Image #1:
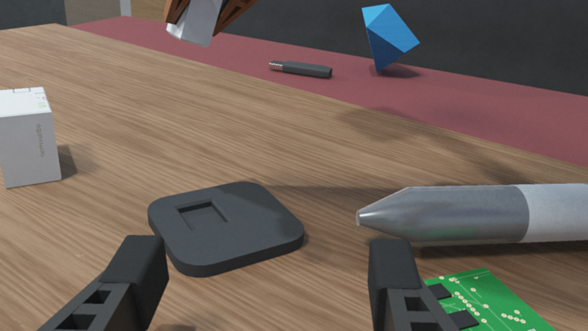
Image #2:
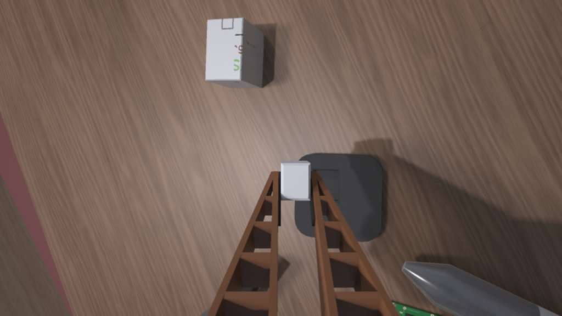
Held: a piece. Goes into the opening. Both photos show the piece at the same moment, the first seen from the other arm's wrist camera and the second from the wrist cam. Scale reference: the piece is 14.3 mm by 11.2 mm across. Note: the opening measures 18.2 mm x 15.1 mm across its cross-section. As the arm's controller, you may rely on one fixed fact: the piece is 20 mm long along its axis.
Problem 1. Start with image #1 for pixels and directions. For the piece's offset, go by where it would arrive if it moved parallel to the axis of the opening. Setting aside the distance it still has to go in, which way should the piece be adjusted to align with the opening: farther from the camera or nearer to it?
Nearer
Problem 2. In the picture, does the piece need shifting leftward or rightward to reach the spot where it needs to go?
It needs shifting rightward.
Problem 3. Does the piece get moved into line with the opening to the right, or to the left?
right
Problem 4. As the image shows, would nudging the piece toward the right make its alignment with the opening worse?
No
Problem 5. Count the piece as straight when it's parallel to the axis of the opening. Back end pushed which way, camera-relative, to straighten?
Toward the camera.
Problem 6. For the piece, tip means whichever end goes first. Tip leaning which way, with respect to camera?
Toward the camera.
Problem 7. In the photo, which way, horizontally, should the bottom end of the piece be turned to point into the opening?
Right
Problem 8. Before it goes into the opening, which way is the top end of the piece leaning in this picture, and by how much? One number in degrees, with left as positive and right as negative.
-17°
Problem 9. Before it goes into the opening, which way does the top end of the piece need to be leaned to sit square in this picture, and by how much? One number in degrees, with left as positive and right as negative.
17°
